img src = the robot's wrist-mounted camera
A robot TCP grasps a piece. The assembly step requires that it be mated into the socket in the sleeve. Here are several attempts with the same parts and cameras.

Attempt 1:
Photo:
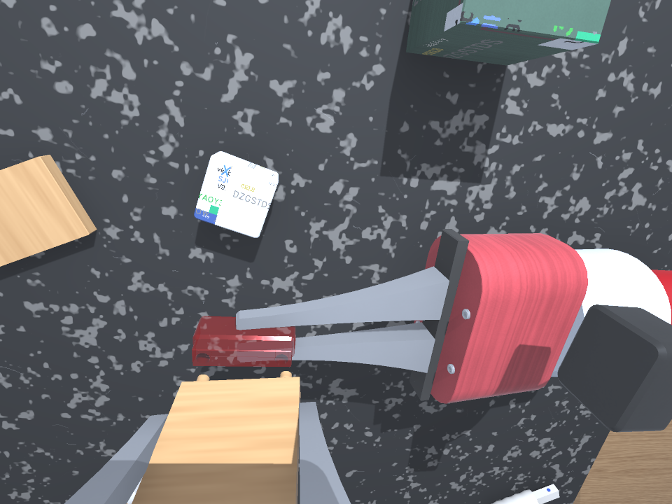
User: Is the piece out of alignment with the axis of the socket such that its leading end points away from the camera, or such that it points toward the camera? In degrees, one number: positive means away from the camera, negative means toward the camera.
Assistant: -3

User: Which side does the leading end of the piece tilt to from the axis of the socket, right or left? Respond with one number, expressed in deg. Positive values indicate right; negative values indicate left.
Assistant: 2

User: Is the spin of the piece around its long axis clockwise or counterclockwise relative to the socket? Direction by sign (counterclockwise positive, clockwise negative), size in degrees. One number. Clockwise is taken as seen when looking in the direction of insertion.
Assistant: 6
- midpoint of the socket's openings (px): (242, 358)
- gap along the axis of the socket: 0.0101 m

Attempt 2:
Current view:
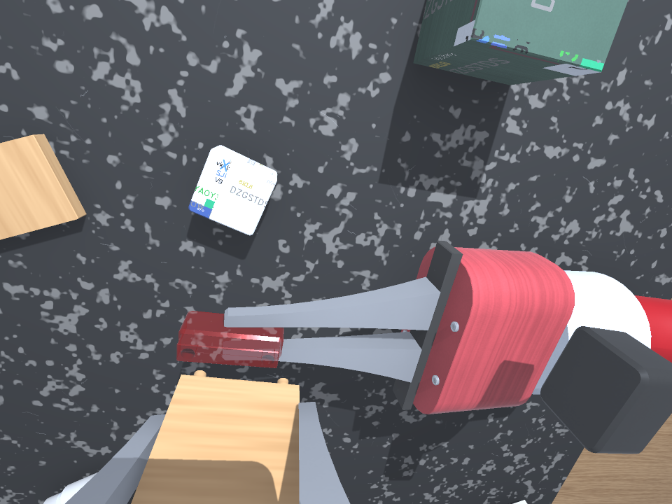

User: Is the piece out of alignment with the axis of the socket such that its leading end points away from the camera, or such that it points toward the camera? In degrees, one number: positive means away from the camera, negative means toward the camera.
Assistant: 0

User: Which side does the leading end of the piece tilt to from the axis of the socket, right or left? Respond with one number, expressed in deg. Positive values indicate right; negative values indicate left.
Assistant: 0

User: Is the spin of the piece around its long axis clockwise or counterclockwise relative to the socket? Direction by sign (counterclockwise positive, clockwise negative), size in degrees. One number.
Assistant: -2
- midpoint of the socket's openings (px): (228, 356)
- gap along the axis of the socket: 0.0091 m

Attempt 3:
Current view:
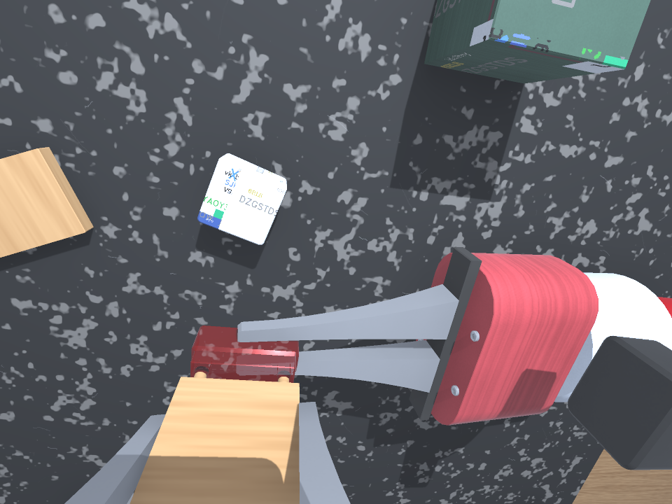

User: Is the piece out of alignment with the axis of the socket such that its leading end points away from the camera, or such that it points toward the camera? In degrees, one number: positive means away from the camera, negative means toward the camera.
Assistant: 0

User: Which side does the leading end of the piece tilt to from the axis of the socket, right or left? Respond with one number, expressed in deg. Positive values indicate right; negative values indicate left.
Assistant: 1

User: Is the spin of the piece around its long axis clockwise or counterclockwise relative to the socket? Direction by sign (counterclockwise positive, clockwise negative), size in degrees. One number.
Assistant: 0
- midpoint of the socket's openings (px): (243, 373)
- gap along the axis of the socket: 0.0018 m

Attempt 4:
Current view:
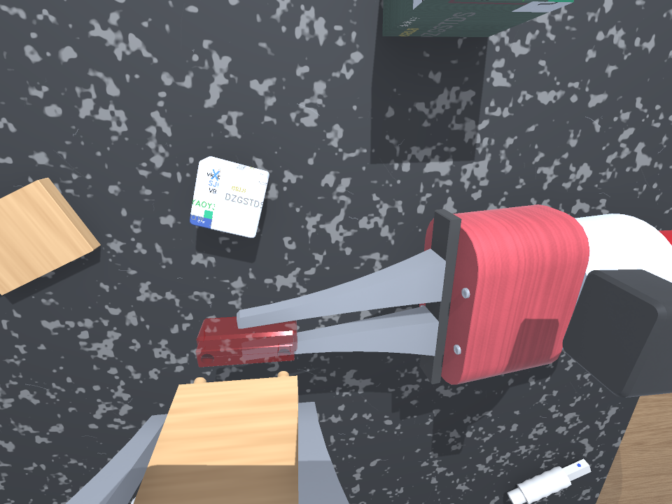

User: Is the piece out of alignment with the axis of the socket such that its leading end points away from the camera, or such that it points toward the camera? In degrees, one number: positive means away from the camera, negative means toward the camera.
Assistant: 0

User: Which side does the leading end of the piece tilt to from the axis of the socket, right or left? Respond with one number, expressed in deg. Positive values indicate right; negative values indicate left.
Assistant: 0

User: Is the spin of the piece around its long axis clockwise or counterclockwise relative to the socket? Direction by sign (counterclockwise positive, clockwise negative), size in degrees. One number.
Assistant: 0
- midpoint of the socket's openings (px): (246, 356)
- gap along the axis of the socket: 0.0129 m
